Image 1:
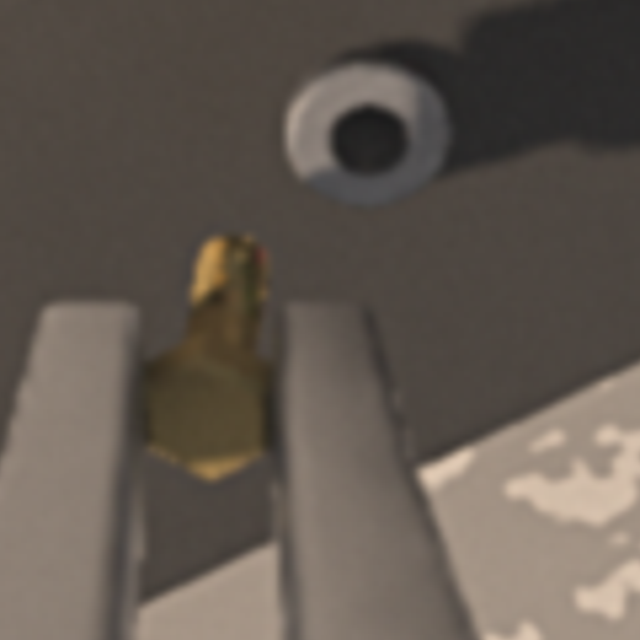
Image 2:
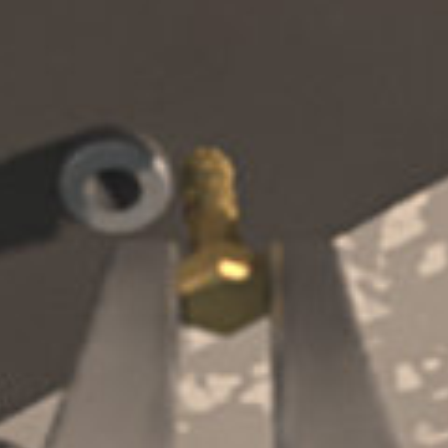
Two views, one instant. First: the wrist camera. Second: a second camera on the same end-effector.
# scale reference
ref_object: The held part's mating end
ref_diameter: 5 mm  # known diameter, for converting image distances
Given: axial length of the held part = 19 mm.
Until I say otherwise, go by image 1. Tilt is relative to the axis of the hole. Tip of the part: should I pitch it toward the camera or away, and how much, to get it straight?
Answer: Toward, 3°
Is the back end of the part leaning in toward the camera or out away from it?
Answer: toward
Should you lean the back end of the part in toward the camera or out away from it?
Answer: away
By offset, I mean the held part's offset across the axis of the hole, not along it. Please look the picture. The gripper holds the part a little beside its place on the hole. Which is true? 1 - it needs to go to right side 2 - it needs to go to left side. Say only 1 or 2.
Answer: 1
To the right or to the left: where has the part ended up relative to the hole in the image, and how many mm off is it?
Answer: To the left, 9.3 mm
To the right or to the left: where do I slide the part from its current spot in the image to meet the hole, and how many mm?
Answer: To the right, 9.3 mm
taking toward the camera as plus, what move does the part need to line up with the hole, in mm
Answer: +6.2 mm
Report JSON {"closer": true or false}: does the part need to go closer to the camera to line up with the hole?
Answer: {"closer": true}
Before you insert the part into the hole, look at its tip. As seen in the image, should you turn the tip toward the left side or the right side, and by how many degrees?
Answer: The left side, 4 degrees
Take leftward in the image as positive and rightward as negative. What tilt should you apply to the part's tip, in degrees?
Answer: 4°
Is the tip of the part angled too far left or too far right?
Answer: Too far right
